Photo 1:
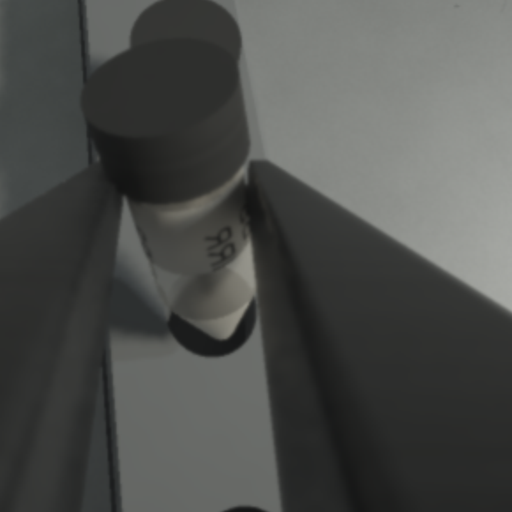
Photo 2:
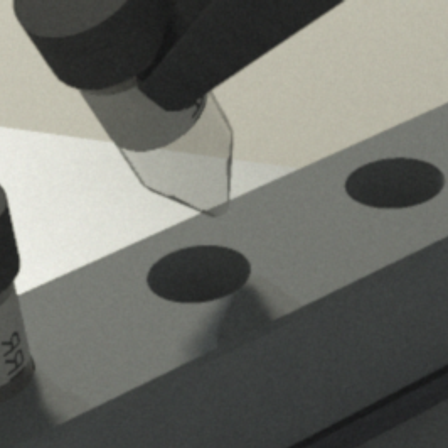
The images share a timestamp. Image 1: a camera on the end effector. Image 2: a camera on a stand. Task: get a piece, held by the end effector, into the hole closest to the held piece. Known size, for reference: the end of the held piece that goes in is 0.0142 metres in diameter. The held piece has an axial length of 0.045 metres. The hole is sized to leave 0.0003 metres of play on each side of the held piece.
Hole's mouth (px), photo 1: [211, 309]
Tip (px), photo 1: [221, 328]
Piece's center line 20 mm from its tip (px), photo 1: [199, 240]
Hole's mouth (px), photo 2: [198, 273]
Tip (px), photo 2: [217, 206]
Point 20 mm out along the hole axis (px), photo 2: [182, 146]
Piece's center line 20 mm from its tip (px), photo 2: [162, 116]
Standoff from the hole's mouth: 8.7 mm
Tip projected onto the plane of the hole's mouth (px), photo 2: [223, 259]
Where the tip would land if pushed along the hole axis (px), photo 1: [218, 338]
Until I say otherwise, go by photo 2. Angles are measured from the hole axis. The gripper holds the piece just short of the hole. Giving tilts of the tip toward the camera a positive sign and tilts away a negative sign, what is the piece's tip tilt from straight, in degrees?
-20°
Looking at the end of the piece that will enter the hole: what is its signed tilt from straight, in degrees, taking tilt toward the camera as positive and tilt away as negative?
-20°
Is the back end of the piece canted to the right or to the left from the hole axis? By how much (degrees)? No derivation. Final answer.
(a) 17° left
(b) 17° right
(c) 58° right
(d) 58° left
a
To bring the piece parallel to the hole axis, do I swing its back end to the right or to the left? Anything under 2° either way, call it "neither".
Right
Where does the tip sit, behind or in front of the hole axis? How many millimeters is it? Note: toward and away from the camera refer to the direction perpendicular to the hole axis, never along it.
2.7 mm behind
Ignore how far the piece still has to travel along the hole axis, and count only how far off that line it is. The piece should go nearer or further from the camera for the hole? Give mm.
Nearer, 2.7 mm.
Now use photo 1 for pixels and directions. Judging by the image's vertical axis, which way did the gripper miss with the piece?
Down
